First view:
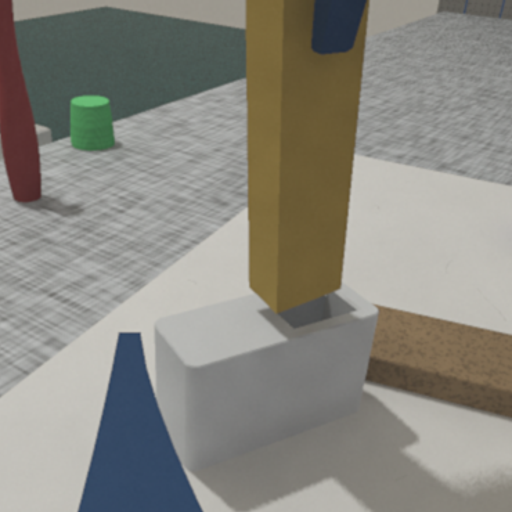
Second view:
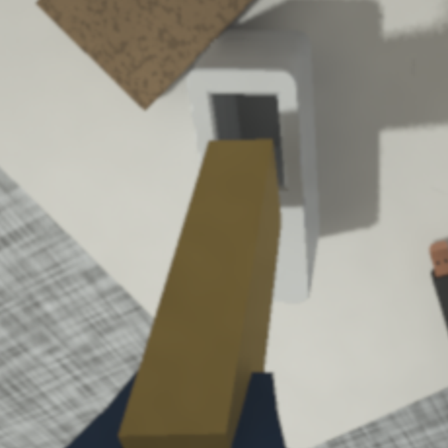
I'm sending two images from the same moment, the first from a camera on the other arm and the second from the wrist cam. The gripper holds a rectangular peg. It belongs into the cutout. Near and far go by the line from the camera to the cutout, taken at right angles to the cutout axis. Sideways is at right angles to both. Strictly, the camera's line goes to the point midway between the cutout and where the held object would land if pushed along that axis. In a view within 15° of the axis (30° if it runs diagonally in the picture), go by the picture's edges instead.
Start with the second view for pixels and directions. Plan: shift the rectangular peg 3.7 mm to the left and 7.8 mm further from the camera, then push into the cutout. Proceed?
No. That move goes the wrong way. Tilt the rectangular peg's rear end 5.1° to the left and 4.3° nearer to the camera, pivoting on its tip. Shift the rectangular peg 3.7 mm to the left and 7.8 mm nearer to the camera. Then push it straight in.

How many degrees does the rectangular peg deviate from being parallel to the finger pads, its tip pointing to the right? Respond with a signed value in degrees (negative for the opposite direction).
-2.5
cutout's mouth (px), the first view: (311, 304)
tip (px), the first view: (294, 287)
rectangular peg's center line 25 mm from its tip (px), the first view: (297, 227)
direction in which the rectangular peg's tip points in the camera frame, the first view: [0.05, 0.77, 0.64]
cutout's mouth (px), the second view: (249, 143)
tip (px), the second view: (247, 182)
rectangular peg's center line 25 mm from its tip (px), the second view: (237, 229)
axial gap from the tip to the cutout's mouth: 9.2 mm
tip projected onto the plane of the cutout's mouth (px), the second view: (251, 170)
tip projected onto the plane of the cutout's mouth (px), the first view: (292, 309)
